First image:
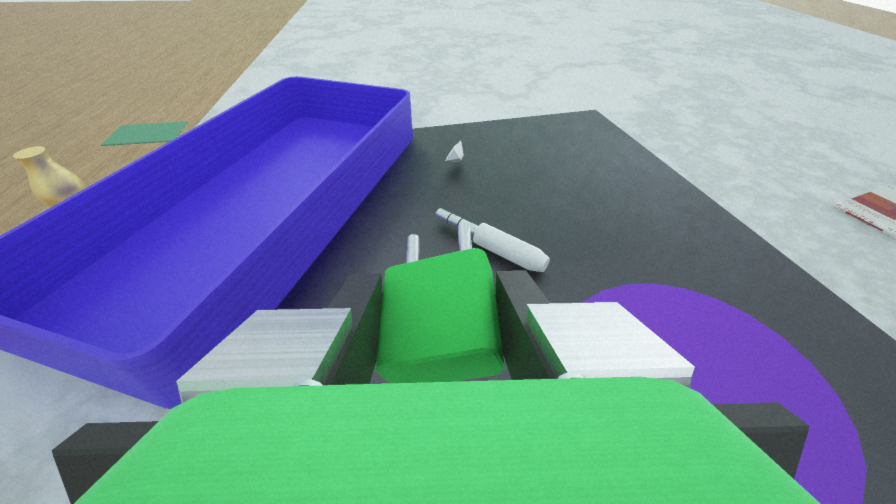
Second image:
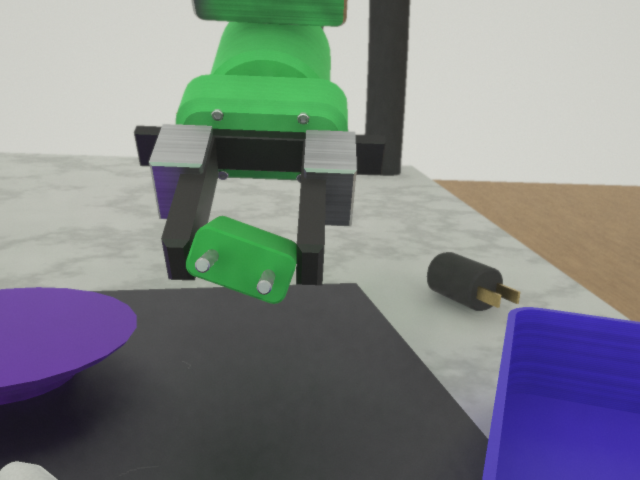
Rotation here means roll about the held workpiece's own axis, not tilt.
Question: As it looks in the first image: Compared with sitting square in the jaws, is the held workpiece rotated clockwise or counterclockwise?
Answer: Counterclockwise
